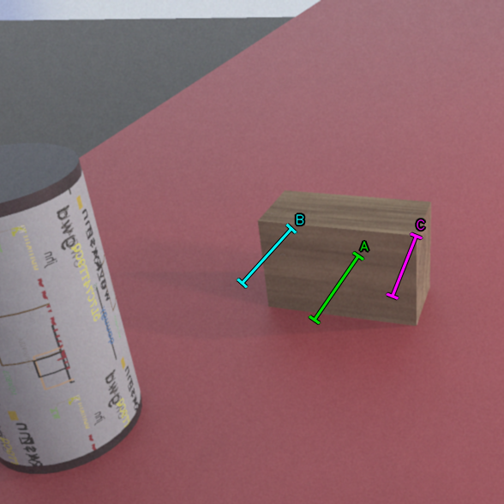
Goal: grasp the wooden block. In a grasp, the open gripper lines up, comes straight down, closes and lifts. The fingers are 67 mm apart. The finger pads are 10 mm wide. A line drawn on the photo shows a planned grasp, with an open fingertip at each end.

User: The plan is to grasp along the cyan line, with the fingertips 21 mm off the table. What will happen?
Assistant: A finger catches its edge, and pushes it aside.
